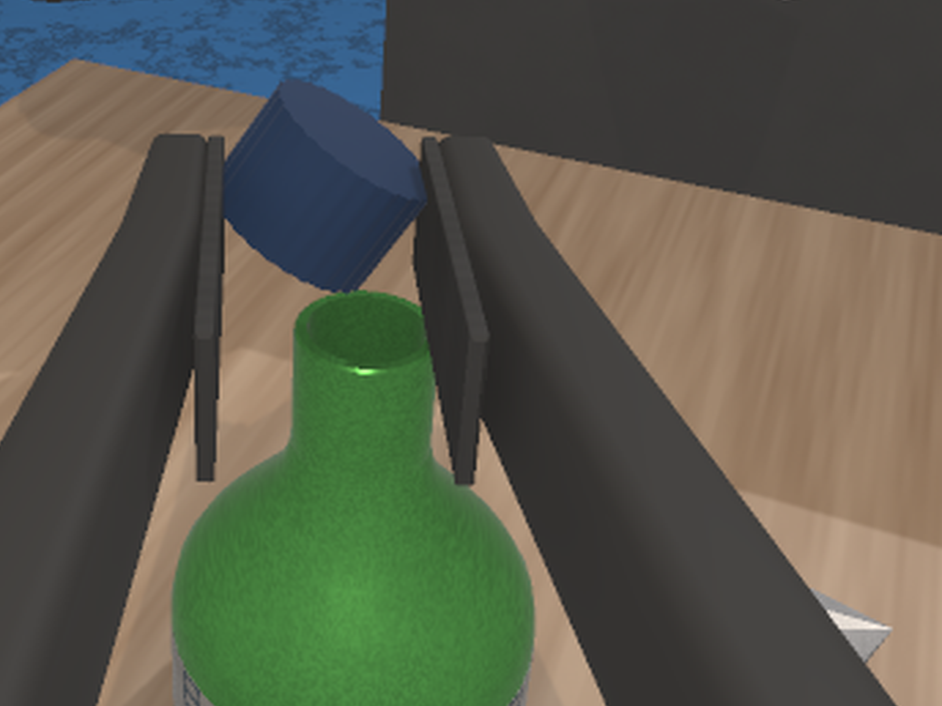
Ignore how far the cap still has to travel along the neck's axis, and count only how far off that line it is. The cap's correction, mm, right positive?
10 mm

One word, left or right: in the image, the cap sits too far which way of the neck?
left

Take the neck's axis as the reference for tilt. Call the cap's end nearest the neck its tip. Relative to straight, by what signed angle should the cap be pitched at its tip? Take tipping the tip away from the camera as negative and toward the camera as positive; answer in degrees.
-4.7°

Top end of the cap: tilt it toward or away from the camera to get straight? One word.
toward

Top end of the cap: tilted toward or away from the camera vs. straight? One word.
away

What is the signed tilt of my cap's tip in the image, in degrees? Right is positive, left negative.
-32.4°
